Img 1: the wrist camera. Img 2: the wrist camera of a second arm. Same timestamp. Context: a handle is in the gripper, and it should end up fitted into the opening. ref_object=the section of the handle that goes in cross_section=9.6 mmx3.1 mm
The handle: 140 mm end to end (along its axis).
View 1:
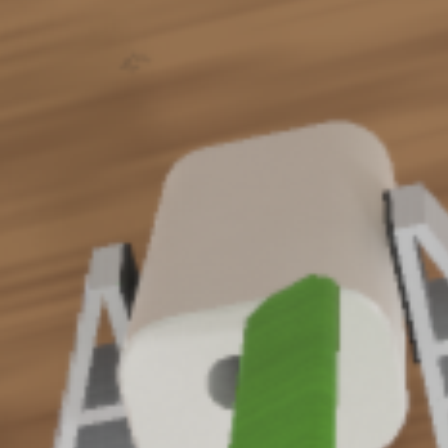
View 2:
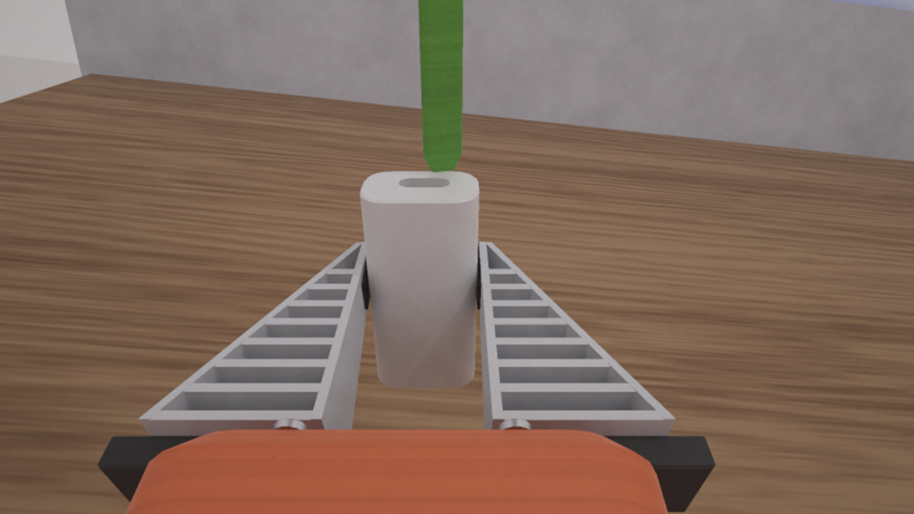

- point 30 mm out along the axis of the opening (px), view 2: [419, 43]
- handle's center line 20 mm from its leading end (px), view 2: [441, 85]
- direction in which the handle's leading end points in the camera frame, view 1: [0.02, -0.51, 0.86]
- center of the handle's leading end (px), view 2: [442, 170]
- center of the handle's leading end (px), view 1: [293, 294]
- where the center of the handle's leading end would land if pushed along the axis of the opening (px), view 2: [442, 170]
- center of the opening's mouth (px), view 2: [424, 182]
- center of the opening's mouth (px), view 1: [268, 377]
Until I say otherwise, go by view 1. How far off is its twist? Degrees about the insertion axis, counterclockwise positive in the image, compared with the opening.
+17.5
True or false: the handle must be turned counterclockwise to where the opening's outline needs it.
False
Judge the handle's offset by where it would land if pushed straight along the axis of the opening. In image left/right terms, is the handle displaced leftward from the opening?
No
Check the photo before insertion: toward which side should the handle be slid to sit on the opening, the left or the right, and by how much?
The left, 1.7 mm
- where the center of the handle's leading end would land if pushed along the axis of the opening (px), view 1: [294, 293]
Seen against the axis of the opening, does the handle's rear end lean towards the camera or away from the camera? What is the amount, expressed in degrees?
0.0 degrees
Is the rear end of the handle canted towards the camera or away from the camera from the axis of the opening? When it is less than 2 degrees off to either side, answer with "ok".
ok
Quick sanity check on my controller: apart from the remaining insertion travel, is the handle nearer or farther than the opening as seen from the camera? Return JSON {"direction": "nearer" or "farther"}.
{"direction": "nearer"}
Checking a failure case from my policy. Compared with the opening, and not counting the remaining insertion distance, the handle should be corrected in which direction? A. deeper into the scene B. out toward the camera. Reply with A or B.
A
